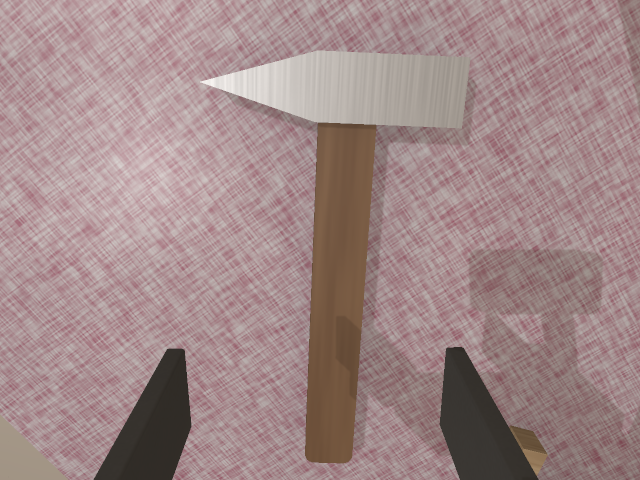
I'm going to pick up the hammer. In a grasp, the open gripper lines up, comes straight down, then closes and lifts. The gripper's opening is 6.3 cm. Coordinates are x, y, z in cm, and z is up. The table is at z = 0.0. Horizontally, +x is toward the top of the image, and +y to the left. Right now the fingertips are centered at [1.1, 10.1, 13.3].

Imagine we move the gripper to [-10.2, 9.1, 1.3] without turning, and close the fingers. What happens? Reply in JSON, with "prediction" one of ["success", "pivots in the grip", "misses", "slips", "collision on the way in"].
{"prediction": "pivots in the grip"}

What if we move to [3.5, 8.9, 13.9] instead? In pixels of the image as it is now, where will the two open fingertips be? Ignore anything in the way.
[228, 307] and [508, 306]

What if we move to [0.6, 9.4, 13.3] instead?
[221, 404] and [469, 403]

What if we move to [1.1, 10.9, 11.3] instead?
[180, 345] and [398, 344]

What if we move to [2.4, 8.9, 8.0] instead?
[258, 265] and [440, 264]

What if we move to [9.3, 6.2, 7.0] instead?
[338, 54] and [532, 54]

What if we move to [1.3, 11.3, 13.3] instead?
[139, 378] and [393, 377]

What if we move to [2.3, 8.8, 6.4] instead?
[265, 253] and [433, 252]
